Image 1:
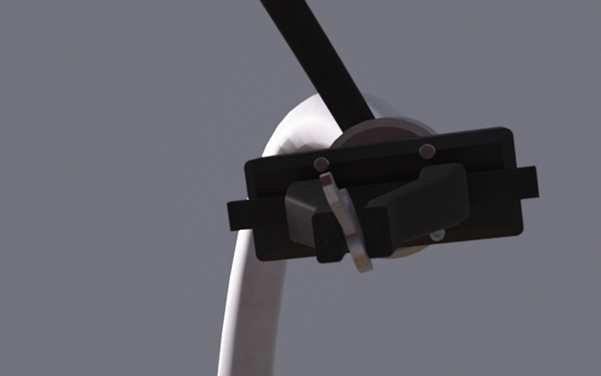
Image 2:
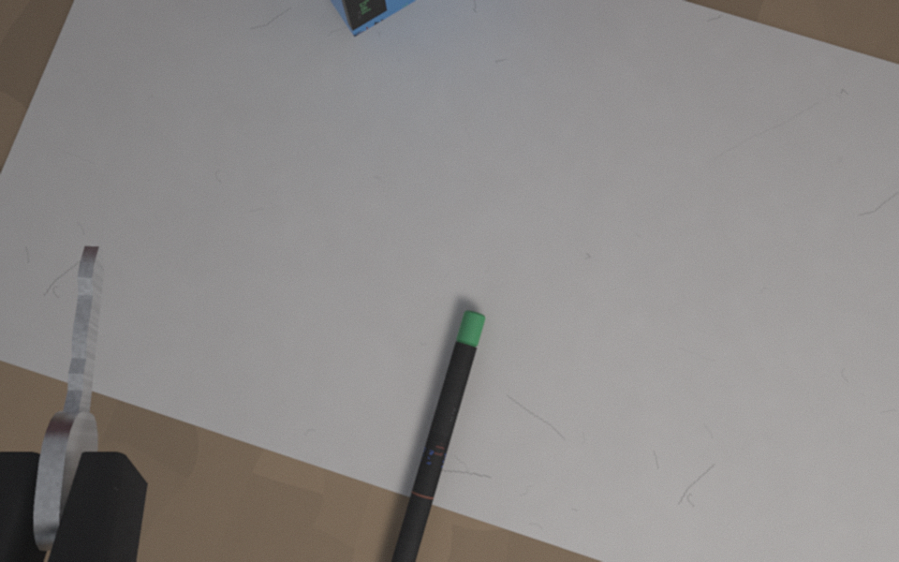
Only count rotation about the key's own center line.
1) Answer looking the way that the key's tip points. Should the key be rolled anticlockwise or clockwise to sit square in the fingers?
anticlockwise
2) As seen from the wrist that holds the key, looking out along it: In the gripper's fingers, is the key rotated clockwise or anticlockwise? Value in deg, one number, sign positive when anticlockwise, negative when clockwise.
-12.5
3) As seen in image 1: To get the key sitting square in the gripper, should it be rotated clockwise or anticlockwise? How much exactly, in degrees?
clockwise, 12.5°
